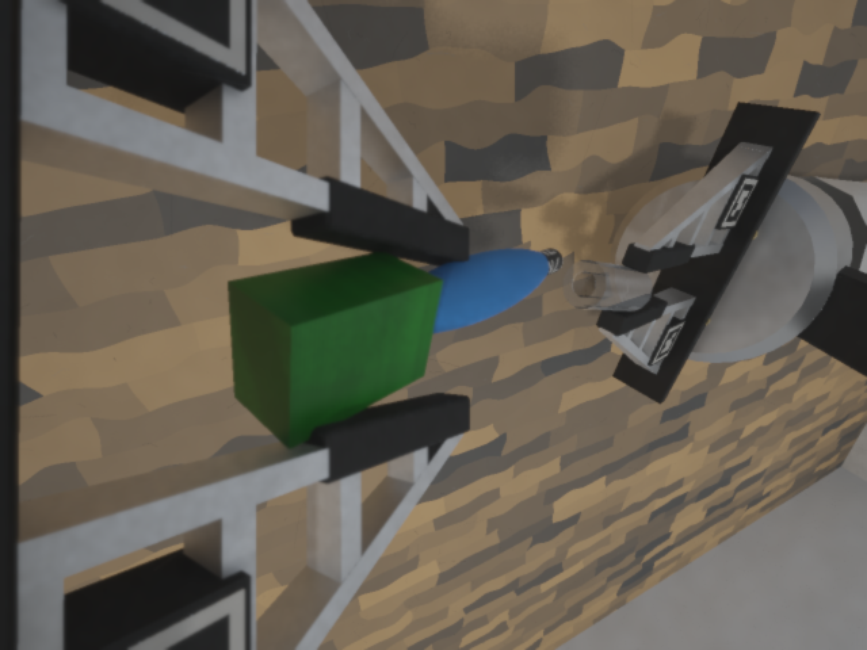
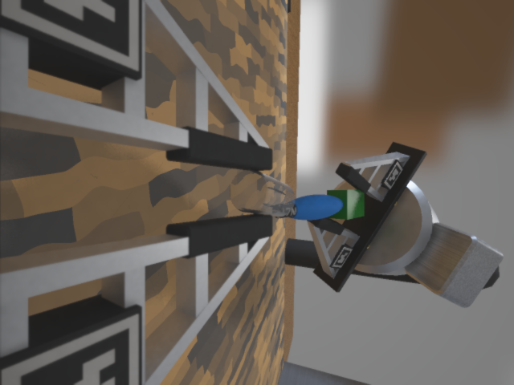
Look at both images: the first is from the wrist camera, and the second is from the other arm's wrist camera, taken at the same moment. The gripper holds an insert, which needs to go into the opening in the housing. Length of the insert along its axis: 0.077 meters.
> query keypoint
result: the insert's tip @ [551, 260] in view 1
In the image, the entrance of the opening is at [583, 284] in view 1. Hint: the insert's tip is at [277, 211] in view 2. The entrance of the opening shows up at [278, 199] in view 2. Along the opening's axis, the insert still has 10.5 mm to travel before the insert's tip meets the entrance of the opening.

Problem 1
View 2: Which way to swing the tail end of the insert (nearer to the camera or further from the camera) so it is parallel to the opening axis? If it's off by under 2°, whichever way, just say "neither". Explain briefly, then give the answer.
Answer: Leading end at [277, 211]
50 mm back along its center line: [334, 204]
If it were straight, that would be at [309, 217]
The difference has a component of 23.0 px nearer to the camera
At about 1.77 px/mm, that's 23.0 / 1.77 = 13.0 mm
Its tail end leans asin(13.0 / 50) = 15° that way, so its leading end points further from the camera
Answer: Further

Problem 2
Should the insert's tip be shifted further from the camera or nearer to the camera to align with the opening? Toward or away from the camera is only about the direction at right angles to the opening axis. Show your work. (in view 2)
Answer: View 2: leading end at [277, 211], opening at [278, 199]
View 1: leading end at [551, 260], opening at [583, 284]
Let g be the gap along the axis, d the offset away from view 2's camera, and s the offset downward in view 2
s ≈ 4.6 mm
In view 2 it looks 1.0 mm out along the axis: 0.38 g - 0.92 d + 0.06 s = 1.0
In view 1 it looks 8.2 mm out along the axis: 0.55 g + 0.83 d - 0.11 s = 8.2
Solving: g = 10.5 mm, d = 3.5 mm
Answer: Nearer

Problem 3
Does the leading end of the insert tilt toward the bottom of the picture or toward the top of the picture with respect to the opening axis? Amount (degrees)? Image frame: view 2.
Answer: Down, 12°

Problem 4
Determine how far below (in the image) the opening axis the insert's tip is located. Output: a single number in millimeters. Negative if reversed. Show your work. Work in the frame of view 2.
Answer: Leading end at [277, 211], opening at [278, 199]
Gap along the axis ≈ 10.5 mm
Pushed straight in, it lands at [267, 209]
Its miss has a component of 12.3 px toward the bottom of the picture
Scale that way ≈ 2.7 px/mm
Offset = 12.3 / 2.7 = 4.6 mm
Answer: 4.6
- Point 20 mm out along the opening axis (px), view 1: [533, 279]
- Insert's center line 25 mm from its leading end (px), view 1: [498, 279]
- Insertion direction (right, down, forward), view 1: [0.79, 0.00, 0.61]
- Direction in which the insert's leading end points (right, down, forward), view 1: [0.63, -0.27, 0.73]
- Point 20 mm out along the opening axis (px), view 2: [295, 204]
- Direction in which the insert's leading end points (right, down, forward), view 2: [-0.69, 0.02, -0.72]
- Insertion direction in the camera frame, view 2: [-0.44, -0.13, -0.89]
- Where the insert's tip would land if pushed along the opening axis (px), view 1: [576, 264]
